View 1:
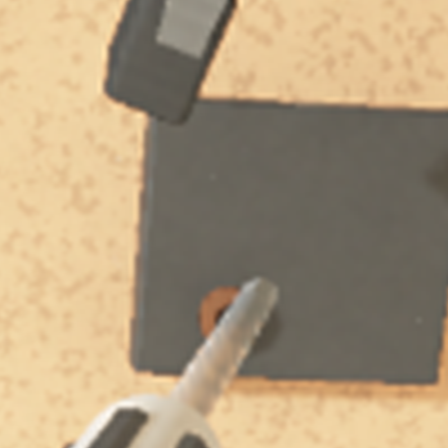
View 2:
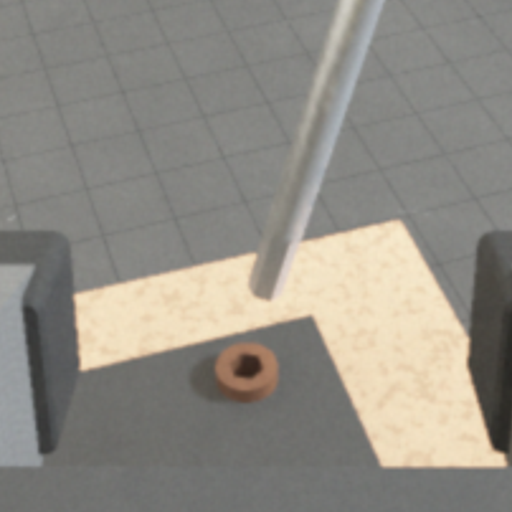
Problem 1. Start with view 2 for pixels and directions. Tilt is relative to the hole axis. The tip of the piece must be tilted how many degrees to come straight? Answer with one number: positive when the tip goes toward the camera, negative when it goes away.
-6°

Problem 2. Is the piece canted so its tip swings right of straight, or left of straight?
Left

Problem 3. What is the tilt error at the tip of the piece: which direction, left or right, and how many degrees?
Left, 16°

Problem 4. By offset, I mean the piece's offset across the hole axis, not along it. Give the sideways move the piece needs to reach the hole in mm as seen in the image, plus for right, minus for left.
-3 mm

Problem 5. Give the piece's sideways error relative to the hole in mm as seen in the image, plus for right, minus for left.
+3 mm

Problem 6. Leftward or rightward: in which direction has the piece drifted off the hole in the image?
Rightward

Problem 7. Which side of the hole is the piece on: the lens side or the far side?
the lens side

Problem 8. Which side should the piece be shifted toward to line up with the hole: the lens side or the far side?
the far side
